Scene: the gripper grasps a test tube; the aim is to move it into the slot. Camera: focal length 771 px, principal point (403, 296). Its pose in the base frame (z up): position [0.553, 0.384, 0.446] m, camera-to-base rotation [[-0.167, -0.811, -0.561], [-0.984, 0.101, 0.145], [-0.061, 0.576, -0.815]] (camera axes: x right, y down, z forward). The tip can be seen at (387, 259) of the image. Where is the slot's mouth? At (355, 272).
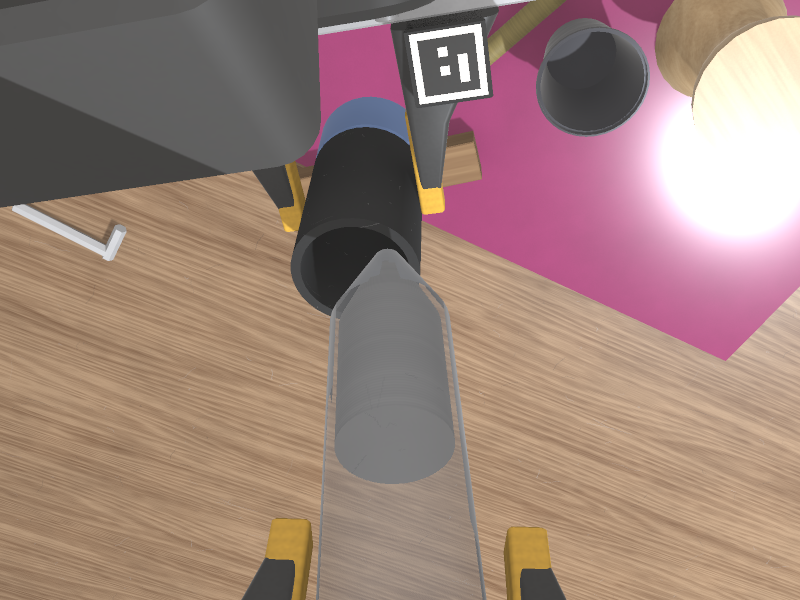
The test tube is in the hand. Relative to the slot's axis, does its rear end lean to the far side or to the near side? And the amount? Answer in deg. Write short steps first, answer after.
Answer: Tip at (387, 259)
50 mm back along its center line: (394, 433)
If it were straight, that would be at (373, 431)
The difference has a component of 0.6 px to the far side
At about 3.84 px/mm, that's 0.6 / 3.84 = 0.2 mm
Its rear end leans asin(0.2 / 50) = 0° that way
Final answer: 0°
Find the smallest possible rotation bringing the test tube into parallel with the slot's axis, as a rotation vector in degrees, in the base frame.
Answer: [-4, 1, 0]
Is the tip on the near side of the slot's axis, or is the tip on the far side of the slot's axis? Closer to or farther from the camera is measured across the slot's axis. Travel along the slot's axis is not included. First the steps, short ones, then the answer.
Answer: Tip at (387, 259), slot at (355, 272)
Gap along the axis ≈ 3.9 mm
Pushed straight in, it lands at (388, 249)
Its miss has a component of 26.7 px to the near side
Scale that way ≈ 3.49 px/mm
Offset = 26.7 / 3.49 = 7.7 mm
Final answer: near side
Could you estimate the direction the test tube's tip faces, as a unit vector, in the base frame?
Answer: [0.09, 0.09, -0.99]
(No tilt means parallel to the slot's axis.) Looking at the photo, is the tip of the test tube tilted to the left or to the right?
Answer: To the left.
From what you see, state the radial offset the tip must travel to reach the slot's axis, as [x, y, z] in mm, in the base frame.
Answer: [-5.4, 8.8, -0.2]
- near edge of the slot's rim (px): (359, 227)
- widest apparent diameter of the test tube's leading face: 27 px
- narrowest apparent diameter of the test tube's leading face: 22 px
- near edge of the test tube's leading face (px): (388, 248)
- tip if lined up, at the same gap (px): (354, 283)
